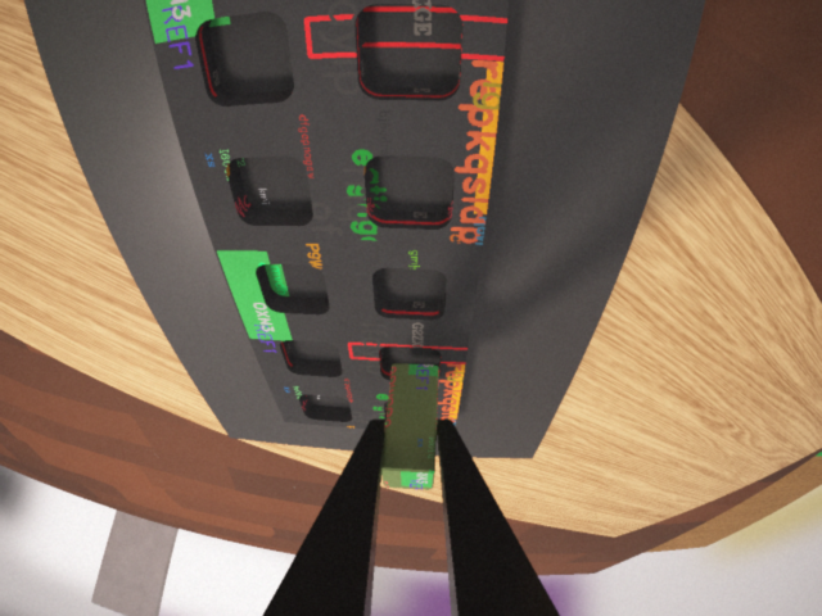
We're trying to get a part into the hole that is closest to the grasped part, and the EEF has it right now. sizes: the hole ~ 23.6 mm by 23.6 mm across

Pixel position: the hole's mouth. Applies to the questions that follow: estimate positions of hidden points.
[409, 365]

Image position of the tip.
[415, 376]

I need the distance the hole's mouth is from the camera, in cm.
18.2 cm

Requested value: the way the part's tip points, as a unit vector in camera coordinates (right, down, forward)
[0.06, -0.74, 0.67]

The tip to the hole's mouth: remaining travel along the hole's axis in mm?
4.2 mm

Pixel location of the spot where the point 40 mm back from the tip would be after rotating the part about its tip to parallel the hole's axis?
[408, 472]

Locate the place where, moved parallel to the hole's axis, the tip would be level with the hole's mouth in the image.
[415, 367]

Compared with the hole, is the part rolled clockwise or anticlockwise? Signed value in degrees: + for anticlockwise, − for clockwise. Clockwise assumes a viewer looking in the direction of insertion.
0

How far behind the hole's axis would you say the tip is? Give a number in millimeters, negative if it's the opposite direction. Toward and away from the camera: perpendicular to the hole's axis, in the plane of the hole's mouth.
1.0
